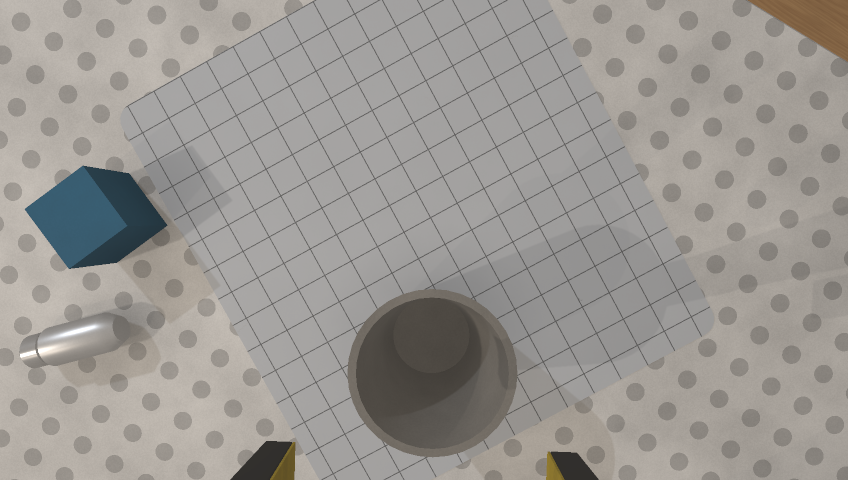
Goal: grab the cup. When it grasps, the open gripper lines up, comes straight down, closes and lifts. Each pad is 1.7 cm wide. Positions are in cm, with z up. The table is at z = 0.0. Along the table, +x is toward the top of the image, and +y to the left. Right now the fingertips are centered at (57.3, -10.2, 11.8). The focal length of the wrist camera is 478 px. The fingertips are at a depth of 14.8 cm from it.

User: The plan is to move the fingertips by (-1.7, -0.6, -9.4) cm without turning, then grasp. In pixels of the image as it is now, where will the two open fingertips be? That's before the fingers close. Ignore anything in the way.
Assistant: (358, 407) and (512, 412)

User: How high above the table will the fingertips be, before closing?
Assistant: 2.4 cm

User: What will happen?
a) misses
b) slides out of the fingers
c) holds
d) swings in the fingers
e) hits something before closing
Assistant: b
